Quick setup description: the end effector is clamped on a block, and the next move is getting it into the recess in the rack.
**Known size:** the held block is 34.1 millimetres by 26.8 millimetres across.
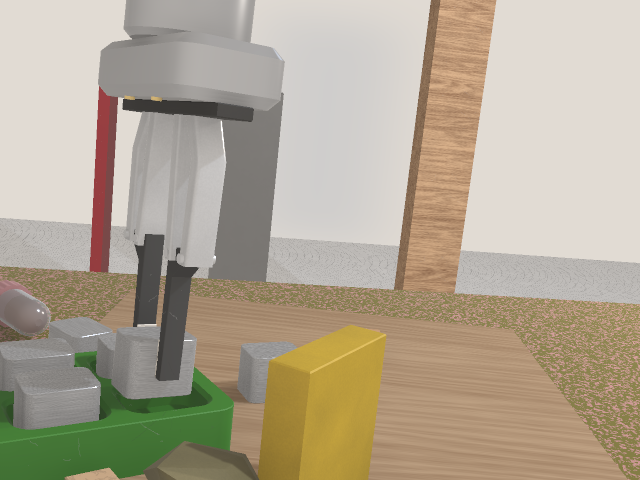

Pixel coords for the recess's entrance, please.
x=162, y=394

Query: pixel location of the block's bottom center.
x=151, y=388

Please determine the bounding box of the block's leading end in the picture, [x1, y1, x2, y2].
[108, 377, 194, 400]

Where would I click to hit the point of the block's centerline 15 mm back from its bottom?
x=154, y=359

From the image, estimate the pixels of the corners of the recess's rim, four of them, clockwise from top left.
x=110, y=386, x=187, y=377, x=213, y=402, x=133, y=413

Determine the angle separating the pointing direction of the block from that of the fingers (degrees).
0.0°

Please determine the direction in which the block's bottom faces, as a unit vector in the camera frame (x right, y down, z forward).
[-0.12, 0.99, 0.11]

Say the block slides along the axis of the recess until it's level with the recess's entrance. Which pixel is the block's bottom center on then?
x=150, y=395

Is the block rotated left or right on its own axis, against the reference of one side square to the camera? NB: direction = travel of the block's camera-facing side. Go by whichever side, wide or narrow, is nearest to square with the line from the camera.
right

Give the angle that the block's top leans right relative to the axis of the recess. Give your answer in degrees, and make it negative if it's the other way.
+1.8

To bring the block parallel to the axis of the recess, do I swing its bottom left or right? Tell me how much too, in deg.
right, 1.8°

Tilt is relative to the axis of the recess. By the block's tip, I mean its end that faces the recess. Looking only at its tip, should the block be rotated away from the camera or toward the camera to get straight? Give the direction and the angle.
Away from the camera, 3.9°

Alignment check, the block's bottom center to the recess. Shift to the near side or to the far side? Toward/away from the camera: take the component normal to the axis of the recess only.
far side

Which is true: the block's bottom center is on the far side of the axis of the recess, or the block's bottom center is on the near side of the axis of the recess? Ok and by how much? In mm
near side, 2 mm
